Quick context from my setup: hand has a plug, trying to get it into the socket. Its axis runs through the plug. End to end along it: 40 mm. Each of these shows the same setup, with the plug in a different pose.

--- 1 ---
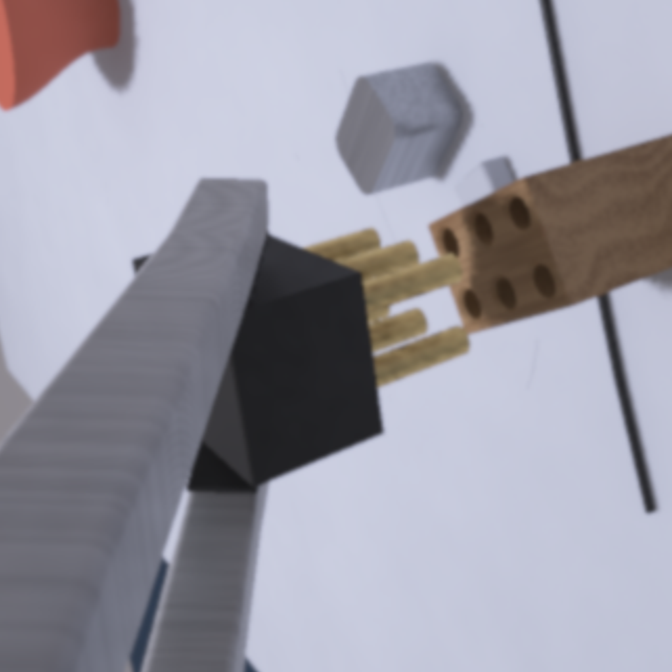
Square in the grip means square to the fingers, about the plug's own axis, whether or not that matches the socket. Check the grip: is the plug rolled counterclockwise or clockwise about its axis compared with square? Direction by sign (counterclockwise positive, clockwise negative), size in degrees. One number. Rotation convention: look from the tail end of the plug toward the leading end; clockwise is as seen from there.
15

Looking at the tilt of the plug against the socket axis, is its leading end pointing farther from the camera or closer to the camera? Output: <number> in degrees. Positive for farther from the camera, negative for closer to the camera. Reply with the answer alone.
0

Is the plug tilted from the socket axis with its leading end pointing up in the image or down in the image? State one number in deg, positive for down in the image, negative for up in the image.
0

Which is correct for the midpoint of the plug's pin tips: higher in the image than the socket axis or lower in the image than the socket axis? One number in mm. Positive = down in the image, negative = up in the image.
-0.1
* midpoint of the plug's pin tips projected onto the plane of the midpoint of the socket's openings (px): (497, 259)

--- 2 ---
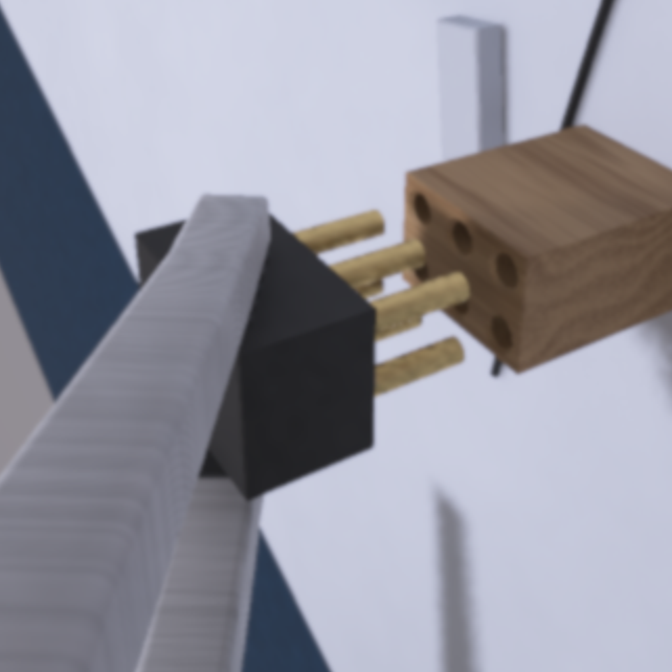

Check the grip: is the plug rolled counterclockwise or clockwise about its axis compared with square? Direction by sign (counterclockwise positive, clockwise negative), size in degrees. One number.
0

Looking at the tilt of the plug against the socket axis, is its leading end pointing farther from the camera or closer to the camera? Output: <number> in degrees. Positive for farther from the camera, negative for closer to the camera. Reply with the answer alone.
0

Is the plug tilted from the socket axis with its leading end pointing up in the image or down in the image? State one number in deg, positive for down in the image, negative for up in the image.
0

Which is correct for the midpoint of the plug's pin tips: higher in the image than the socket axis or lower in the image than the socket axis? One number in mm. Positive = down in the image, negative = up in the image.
0.0
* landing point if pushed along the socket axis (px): (457, 269)

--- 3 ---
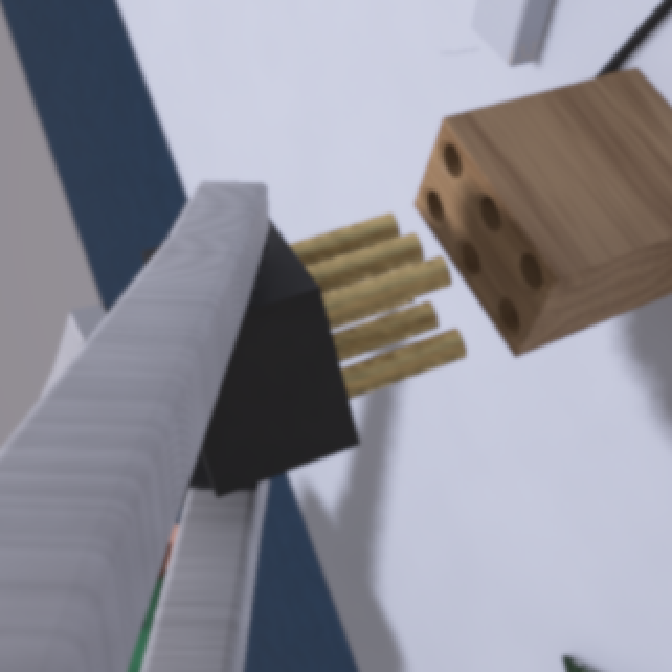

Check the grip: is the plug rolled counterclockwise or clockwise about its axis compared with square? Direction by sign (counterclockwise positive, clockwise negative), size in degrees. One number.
12

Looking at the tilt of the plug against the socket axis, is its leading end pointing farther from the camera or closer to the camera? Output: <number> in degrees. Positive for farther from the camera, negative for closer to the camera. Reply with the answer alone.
-14

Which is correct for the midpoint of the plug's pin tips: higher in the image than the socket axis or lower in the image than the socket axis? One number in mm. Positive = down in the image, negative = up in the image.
3.8
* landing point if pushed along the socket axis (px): (482, 261)
